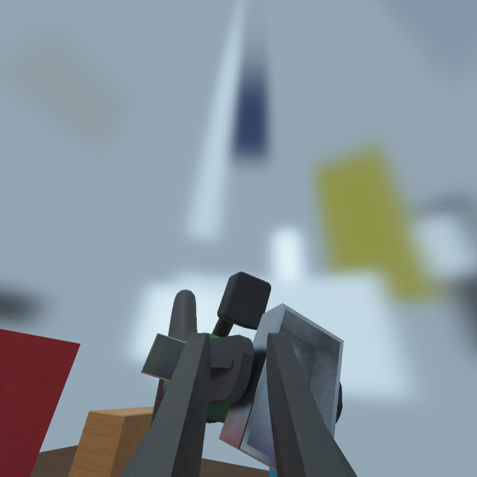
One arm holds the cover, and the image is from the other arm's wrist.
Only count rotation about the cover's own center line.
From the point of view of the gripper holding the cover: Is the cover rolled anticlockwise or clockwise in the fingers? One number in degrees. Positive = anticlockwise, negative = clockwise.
10
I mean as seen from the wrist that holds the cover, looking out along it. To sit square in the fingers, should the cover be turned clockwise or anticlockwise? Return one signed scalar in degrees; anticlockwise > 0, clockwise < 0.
-10
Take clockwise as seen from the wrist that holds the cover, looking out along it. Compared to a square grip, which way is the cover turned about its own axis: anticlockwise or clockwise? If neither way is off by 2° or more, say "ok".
anticlockwise
